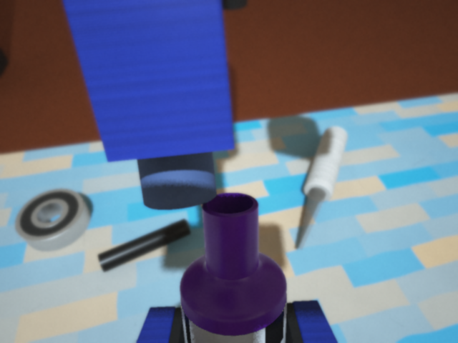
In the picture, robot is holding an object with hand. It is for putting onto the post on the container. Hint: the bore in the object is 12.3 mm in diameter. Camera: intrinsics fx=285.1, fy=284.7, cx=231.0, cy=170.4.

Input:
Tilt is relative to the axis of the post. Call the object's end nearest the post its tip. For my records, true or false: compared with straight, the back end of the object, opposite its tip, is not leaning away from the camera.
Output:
False

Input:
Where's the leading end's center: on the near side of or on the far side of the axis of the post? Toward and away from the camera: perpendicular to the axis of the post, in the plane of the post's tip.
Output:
Far side

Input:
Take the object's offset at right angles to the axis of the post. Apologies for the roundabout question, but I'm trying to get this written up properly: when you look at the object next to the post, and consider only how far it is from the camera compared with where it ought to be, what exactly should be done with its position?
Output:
Move it closer to the camera
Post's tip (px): (230, 202)
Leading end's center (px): (181, 198)
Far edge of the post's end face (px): (227, 192)
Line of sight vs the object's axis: 75 degrees
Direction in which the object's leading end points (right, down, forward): [0.09, 0.98, 0.18]
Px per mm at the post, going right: 4.8
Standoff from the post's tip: 1.2 mm
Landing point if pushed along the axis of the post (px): (181, 204)
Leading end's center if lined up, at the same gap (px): (229, 197)
